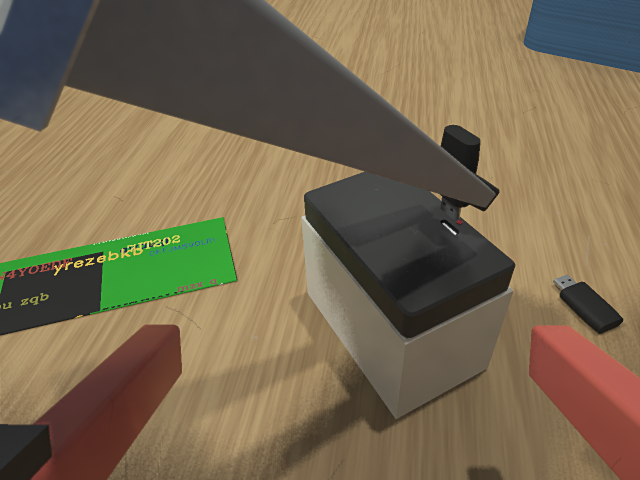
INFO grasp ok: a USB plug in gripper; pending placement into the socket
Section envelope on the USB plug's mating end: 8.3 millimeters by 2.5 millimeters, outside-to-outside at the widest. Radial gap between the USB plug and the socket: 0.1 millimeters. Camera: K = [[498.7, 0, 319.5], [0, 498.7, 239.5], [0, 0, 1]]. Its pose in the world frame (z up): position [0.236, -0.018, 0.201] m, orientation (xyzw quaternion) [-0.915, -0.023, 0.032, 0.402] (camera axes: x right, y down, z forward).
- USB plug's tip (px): (449, 213)
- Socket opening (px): (449, 226)
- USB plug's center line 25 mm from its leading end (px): (460, 147)
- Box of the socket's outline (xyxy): [440, 219, 459, 234]
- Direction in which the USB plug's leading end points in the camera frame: [0.05, 0.75, 0.66]
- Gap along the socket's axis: 6.7 mm
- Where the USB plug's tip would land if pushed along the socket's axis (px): (447, 228)
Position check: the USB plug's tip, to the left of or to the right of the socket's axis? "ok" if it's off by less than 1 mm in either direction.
ok
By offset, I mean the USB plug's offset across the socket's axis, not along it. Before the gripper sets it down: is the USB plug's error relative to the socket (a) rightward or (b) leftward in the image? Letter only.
b
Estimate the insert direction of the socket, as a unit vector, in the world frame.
[0.00, 0.00, -1.00]
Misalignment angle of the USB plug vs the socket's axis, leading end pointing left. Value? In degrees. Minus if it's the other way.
-0.9
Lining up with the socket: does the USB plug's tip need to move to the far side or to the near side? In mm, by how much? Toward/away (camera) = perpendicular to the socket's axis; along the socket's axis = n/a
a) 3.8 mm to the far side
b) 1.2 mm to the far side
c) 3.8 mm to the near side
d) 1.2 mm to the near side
b
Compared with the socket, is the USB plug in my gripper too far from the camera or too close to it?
It's too close to the camera.
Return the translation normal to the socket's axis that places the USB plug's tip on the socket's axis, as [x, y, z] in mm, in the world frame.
[1.0, 1.0, 0.0]
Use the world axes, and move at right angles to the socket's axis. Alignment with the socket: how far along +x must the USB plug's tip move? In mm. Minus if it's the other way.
1.0
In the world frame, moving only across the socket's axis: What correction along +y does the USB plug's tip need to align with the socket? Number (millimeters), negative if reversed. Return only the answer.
1.0
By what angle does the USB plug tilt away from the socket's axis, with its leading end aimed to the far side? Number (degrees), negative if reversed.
-0.5
